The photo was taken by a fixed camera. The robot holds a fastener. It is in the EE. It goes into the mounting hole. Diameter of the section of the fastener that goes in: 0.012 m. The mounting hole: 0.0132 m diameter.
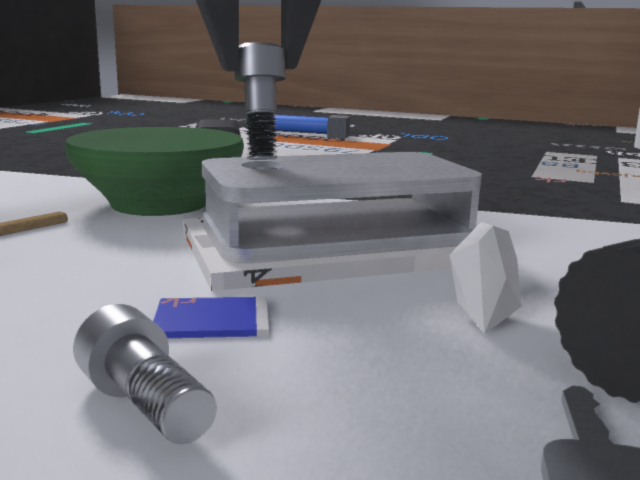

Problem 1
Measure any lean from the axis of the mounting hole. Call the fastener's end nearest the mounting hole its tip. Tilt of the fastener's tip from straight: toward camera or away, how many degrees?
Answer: Toward, 13°

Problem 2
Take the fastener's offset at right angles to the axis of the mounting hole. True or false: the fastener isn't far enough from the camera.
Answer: True

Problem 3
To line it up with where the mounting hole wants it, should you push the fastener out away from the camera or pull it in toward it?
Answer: Push out
